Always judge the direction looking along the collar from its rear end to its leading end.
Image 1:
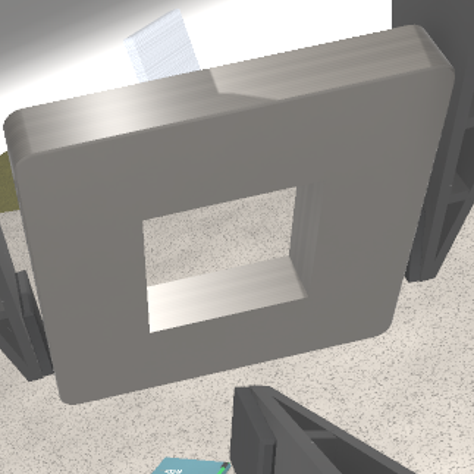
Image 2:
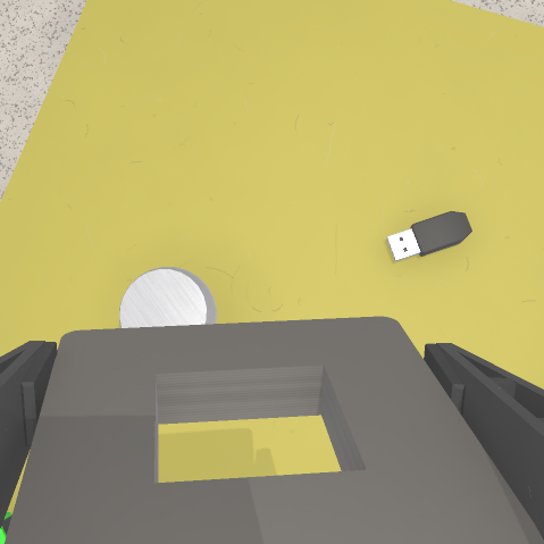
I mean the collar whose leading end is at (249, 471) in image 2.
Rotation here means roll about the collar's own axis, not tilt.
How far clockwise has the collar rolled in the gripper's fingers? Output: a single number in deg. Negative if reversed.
-4
